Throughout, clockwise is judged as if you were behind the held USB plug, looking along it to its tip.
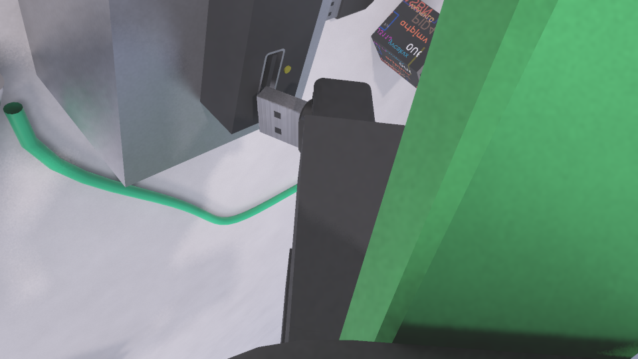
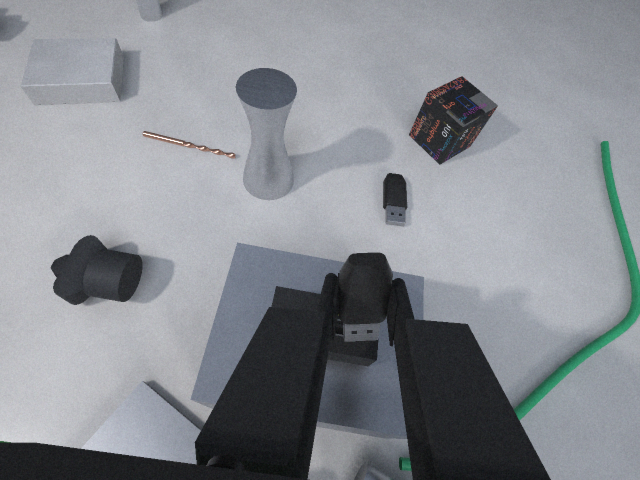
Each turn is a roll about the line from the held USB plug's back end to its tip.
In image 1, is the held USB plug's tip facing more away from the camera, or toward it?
away

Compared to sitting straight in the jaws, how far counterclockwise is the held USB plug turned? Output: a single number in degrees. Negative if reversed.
9

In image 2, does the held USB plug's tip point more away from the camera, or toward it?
away

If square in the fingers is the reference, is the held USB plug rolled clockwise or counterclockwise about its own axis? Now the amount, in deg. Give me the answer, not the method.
9° counterclockwise
